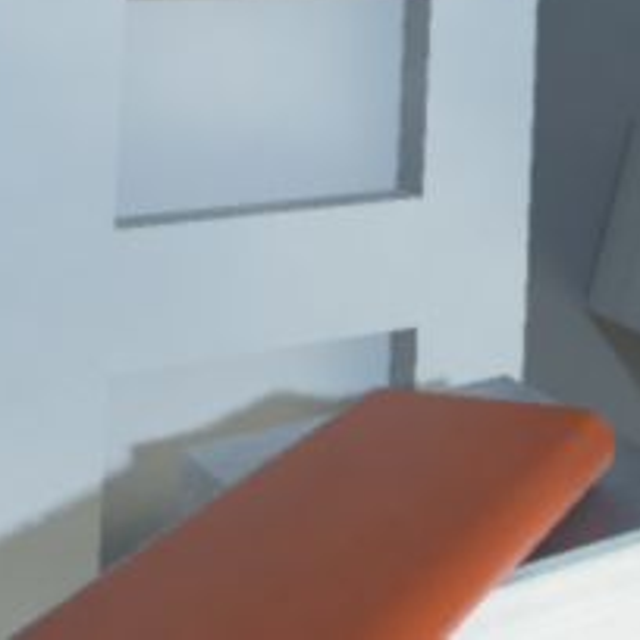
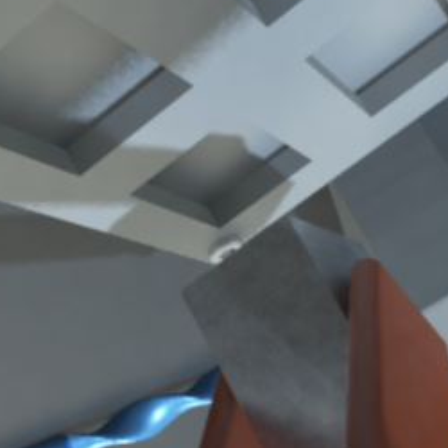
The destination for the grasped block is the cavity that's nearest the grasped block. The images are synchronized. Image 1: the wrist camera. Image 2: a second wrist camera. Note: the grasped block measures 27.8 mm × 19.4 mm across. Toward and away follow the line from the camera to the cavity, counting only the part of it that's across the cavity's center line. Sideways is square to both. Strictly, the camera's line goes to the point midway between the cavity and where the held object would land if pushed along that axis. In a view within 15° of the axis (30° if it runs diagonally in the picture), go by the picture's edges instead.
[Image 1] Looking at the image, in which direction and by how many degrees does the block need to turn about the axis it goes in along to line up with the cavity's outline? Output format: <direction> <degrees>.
clockwise 2

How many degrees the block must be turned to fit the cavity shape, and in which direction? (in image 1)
2° clockwise
